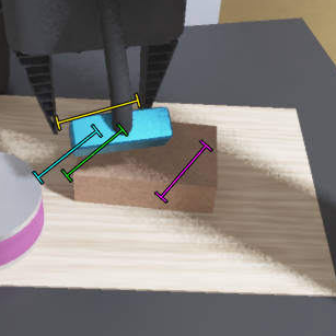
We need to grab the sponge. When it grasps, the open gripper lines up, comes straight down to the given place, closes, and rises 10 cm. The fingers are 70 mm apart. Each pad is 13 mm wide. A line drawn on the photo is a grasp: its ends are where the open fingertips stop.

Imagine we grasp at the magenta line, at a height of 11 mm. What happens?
A finger hits the sponge on the way in.
